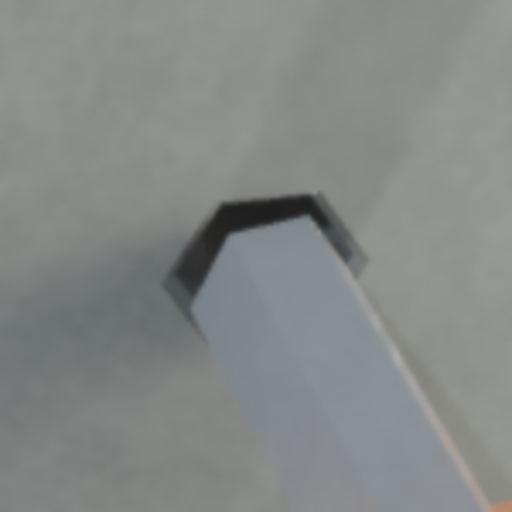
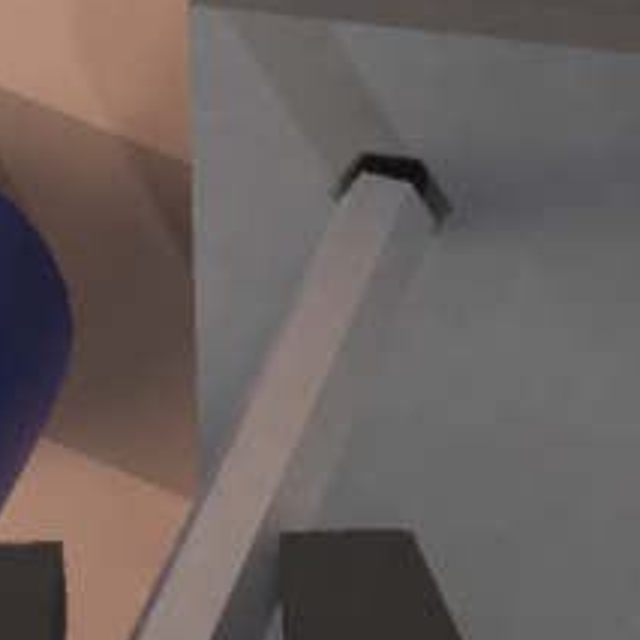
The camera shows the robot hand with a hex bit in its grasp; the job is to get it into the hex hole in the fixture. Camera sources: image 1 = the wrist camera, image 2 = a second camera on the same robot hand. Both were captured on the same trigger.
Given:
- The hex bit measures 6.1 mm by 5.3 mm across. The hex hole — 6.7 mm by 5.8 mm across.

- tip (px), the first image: [267, 282]
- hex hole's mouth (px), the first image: [266, 272]
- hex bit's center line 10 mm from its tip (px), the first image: [355, 443]
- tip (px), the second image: [390, 207]
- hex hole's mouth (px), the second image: [390, 200]
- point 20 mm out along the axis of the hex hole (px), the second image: [342, 441]
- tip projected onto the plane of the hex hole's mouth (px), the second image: [391, 200]
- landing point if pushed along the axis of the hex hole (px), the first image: [265, 271]

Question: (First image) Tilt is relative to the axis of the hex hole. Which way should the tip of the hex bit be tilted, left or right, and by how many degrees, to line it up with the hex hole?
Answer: Right, 11 degrees

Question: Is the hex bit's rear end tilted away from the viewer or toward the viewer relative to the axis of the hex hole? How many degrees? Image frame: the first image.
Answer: toward, 4°

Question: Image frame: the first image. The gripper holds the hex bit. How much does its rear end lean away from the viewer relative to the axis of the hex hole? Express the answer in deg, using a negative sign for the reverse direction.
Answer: -4

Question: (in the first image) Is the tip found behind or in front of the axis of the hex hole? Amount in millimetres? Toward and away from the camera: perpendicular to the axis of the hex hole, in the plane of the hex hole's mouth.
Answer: 0 mm
